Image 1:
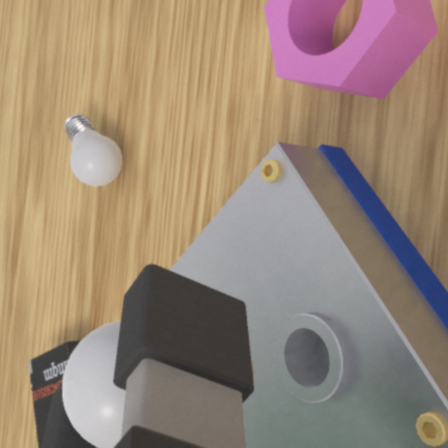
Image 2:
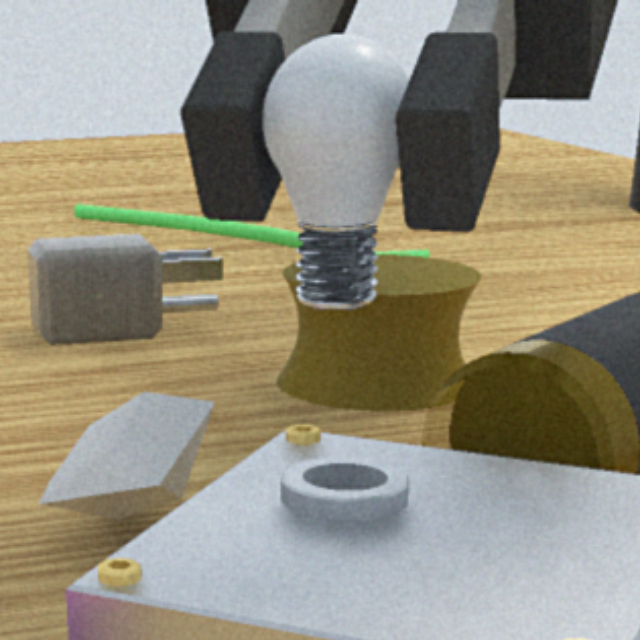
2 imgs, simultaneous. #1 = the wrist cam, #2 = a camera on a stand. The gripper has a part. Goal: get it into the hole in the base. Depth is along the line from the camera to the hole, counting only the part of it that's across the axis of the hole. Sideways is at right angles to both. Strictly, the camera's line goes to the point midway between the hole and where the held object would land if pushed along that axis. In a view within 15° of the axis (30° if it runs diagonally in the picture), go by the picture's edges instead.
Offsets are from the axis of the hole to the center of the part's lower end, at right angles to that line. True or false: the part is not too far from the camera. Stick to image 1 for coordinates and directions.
True

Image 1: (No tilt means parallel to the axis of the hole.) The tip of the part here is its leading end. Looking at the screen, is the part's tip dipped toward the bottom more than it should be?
Yes
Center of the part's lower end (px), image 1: [235, 372]
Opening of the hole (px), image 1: [306, 357]
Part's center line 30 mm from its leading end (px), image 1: [103, 386]
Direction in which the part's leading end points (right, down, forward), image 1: [0.76, 0.13, 0.63]
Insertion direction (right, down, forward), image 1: [0.75, 0.08, 0.66]
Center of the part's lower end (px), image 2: [336, 299]
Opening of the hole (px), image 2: [345, 476]
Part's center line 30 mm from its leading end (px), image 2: [339, 83]
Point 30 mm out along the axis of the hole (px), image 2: [354, 280]
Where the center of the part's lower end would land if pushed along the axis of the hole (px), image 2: [329, 470]
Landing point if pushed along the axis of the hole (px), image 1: [319, 357]

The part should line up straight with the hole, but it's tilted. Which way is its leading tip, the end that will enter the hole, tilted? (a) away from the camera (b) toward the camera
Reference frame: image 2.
a
